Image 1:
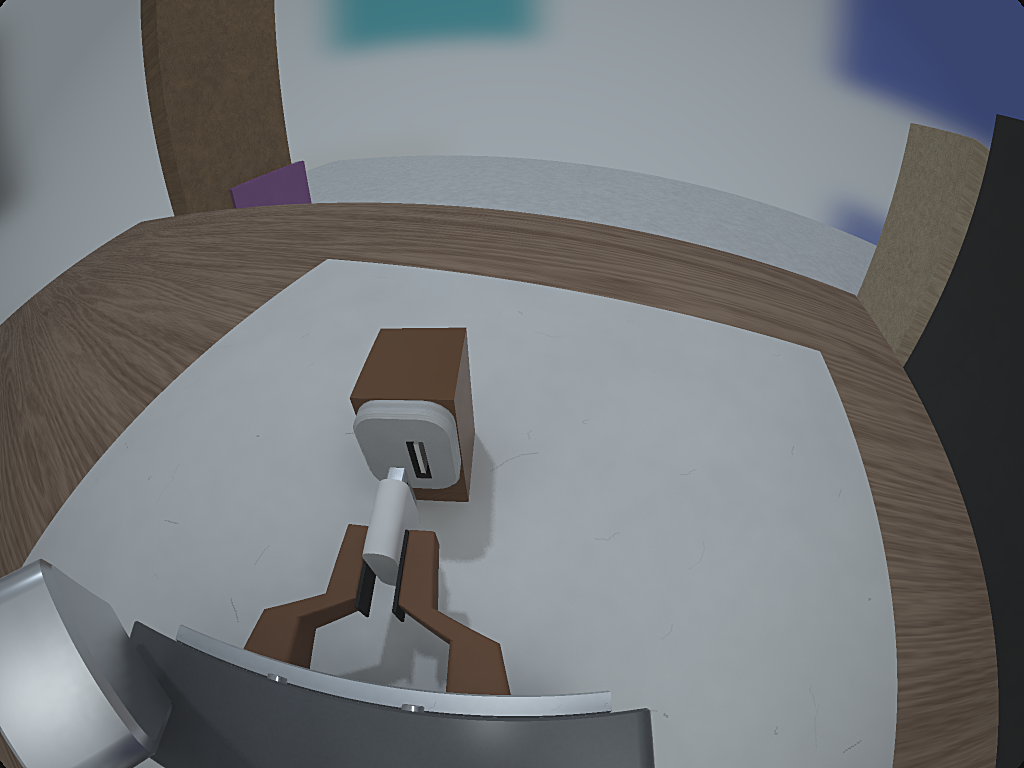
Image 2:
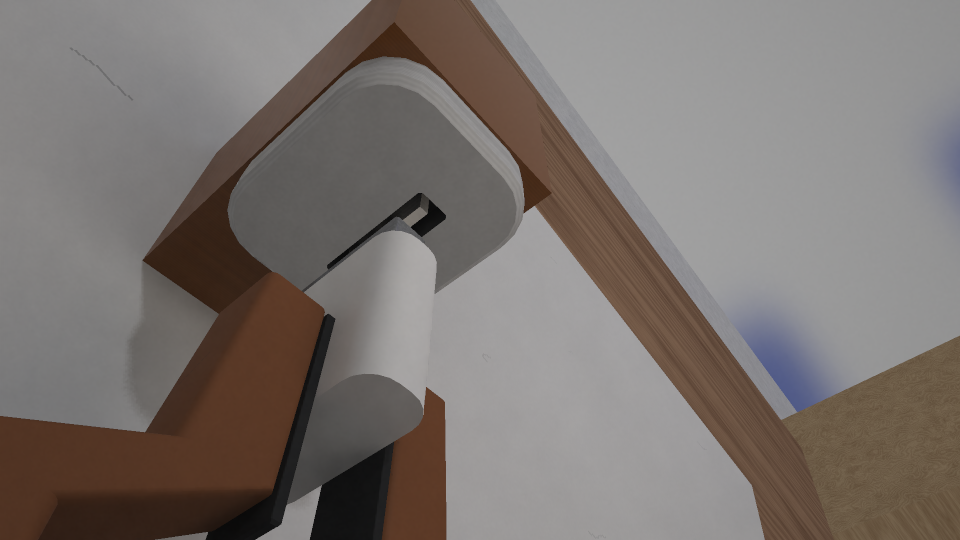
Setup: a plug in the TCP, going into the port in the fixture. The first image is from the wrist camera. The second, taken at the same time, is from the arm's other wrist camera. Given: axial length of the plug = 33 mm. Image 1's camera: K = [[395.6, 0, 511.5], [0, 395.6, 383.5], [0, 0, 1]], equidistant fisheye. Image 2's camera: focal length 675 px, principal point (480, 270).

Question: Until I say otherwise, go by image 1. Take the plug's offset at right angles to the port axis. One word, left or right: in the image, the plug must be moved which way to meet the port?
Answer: right
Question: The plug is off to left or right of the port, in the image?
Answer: Left
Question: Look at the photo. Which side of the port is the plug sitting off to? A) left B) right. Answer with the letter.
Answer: A
